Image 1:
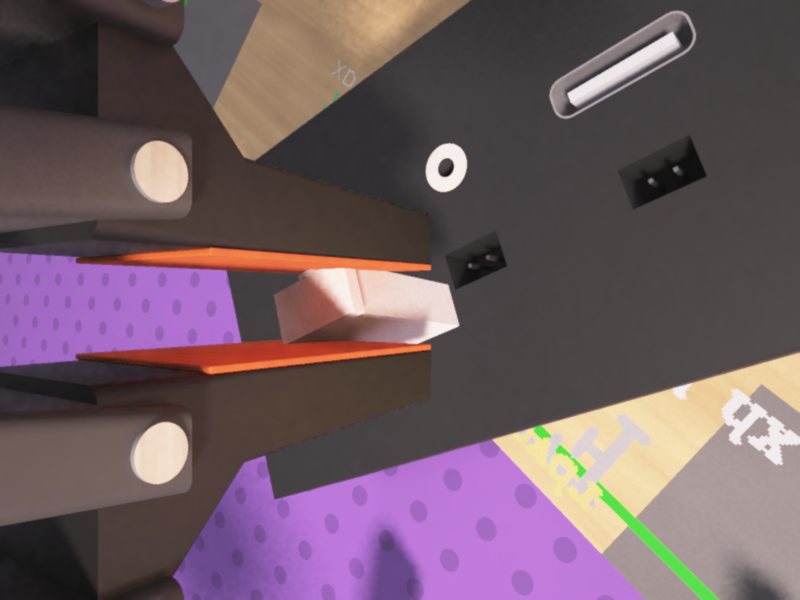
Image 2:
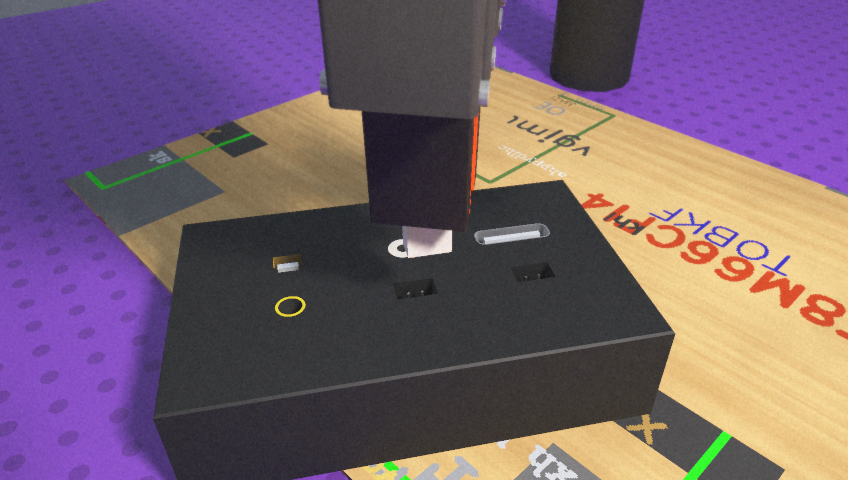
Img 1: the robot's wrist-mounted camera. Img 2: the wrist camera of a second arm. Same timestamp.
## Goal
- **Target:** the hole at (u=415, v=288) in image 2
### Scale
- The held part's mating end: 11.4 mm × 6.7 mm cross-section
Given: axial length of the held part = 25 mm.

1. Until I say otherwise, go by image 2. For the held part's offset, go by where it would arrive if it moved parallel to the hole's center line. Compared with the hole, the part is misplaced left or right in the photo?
Right
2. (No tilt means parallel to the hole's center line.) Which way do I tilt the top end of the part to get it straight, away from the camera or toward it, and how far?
Toward the camera, 4 degrees
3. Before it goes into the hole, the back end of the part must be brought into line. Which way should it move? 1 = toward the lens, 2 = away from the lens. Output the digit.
1
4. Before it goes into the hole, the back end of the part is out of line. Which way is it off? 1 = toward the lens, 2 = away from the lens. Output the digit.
2
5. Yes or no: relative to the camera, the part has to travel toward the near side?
No
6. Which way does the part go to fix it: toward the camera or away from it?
Away from the camera, 12.3 mm.
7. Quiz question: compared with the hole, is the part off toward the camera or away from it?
Toward it
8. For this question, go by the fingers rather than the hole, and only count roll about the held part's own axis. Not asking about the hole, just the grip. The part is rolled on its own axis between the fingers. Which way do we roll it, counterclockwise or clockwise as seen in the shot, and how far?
Clockwise, 22°
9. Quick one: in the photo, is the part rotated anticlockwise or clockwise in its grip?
It's rotated anticlockwise in its grip.
